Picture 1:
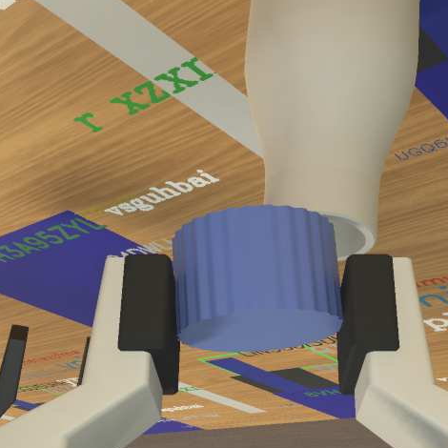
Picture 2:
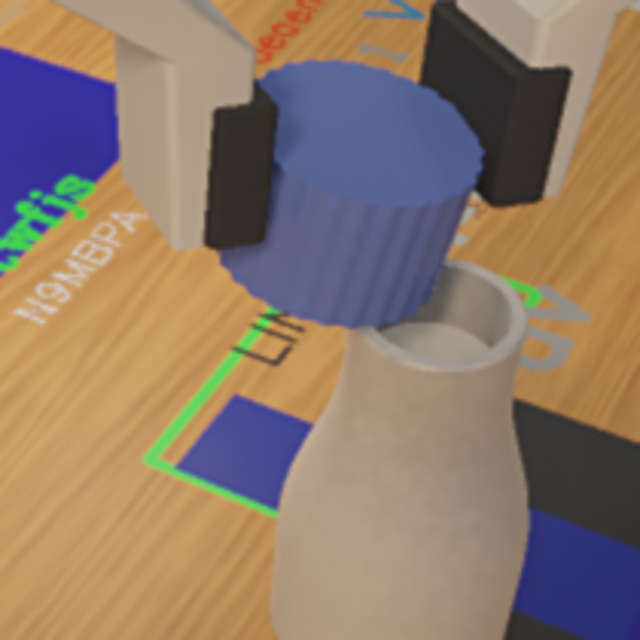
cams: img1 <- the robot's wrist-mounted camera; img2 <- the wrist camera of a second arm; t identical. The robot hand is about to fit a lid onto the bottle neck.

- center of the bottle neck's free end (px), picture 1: [318, 239]
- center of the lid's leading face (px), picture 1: [253, 238]
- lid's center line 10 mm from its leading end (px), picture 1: [257, 292]
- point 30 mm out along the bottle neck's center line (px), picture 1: [307, 393]
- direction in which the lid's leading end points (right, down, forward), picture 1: [-0.08, -0.96, 0.26]
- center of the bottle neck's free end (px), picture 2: [439, 310]
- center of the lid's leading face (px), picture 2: [324, 251]
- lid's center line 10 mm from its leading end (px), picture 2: [346, 182]
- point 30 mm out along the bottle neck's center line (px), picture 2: [477, 90]
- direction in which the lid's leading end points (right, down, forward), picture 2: [-0.16, 0.62, 0.77]
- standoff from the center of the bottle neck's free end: 0.0051 m
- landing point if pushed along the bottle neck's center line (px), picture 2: [320, 285]
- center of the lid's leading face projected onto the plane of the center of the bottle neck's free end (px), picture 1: [255, 211]
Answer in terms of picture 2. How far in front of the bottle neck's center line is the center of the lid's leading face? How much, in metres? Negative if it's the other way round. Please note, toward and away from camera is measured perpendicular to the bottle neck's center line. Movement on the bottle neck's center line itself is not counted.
-0.0024
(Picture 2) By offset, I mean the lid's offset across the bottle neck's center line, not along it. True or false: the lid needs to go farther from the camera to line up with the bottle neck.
False
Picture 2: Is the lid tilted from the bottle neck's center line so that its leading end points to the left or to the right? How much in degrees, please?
9.9° left
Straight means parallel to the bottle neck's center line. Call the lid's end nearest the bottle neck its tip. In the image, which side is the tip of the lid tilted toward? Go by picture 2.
Left
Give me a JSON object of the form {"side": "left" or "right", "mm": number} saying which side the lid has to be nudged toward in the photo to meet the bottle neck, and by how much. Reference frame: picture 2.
{"side": "right", "mm": 14.9}
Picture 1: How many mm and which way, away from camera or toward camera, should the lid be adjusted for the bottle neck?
9.4 mm away from the camera.
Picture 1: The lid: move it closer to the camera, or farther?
Farther
